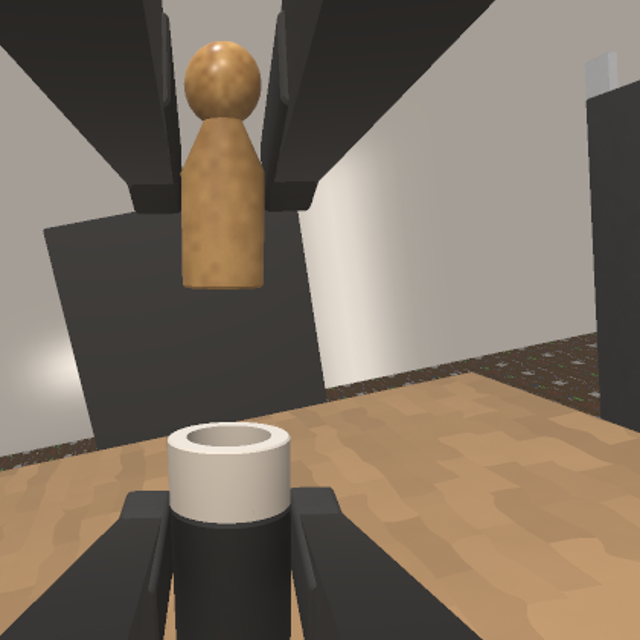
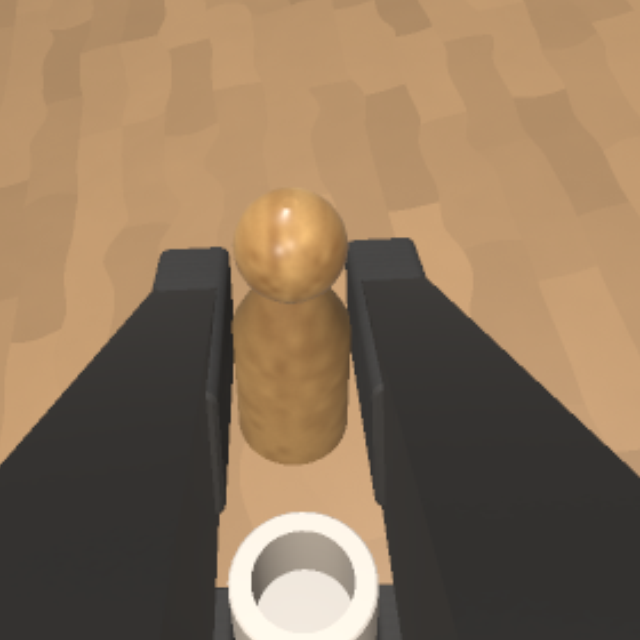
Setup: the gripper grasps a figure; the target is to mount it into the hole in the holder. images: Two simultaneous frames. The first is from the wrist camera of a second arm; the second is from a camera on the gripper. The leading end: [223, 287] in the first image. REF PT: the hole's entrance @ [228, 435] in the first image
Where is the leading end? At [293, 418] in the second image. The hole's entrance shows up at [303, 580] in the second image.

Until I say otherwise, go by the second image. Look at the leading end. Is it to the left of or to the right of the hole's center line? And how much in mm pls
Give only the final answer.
0.2 mm left
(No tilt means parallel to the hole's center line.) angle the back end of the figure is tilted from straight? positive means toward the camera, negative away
+2°
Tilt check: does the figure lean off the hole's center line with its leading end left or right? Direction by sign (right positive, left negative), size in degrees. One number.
-1
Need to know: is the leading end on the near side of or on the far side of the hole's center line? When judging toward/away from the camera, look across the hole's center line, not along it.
Far side
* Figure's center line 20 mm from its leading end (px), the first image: [222, 183]
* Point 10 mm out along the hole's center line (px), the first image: [227, 385]
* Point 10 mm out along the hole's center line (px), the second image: [301, 546]
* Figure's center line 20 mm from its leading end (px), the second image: [291, 333]
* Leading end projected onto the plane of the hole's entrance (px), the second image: [298, 521]
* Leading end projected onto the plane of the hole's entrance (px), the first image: [226, 423]
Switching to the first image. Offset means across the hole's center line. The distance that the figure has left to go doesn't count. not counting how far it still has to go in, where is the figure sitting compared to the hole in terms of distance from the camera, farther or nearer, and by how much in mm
farther, 10.1 mm
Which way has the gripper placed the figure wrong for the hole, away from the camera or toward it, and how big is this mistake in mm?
Away from the camera, 10.1 mm.
